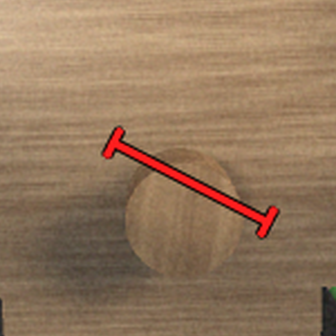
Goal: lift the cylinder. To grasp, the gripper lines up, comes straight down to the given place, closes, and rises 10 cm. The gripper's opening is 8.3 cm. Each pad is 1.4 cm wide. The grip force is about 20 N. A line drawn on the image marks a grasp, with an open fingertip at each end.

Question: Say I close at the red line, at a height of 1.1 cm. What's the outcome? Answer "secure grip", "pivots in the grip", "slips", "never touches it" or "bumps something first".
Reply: secure grip
